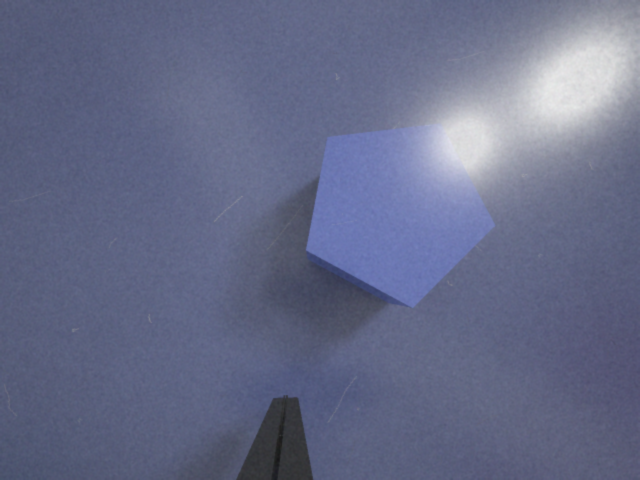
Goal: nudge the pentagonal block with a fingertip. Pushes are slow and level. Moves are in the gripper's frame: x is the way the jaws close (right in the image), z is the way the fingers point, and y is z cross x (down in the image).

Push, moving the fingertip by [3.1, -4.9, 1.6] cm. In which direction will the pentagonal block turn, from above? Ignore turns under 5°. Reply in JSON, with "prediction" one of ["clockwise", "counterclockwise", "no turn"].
{"prediction": "no turn"}
